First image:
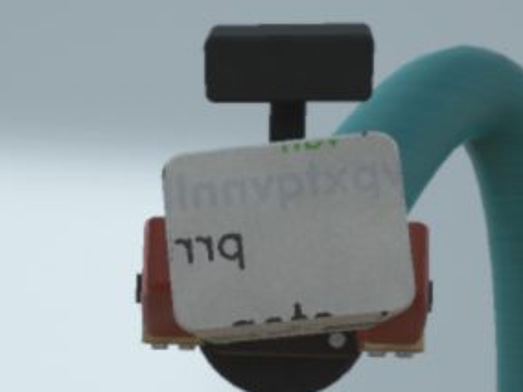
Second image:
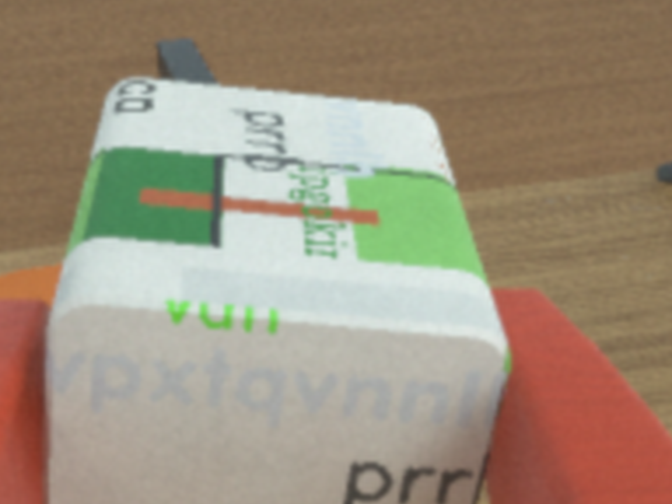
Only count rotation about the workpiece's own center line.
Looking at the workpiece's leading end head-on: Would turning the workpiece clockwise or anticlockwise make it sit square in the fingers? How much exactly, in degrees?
Clockwise, 7 deg
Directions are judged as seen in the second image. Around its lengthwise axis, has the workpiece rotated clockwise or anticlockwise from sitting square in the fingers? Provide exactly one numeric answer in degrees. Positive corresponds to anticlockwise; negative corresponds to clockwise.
-7
